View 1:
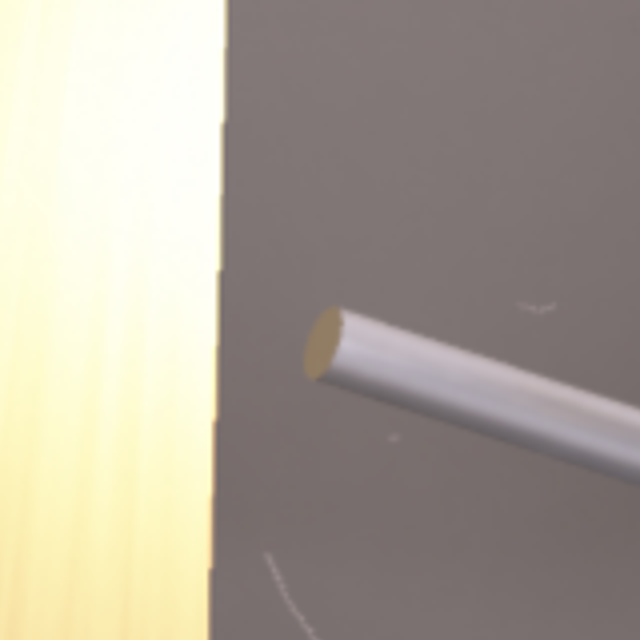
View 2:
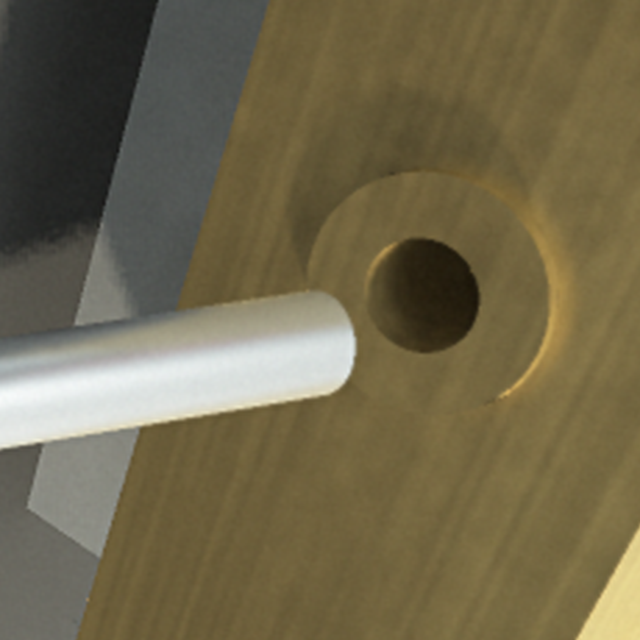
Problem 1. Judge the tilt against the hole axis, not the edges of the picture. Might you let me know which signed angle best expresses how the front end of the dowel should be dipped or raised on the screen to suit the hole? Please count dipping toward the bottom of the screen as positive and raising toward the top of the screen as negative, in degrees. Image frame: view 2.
-12°
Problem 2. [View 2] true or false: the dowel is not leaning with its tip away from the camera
true
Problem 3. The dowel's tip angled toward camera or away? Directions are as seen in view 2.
toward
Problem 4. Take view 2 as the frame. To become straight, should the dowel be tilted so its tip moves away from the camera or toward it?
It should be tilted so its tip moves away from the camera.
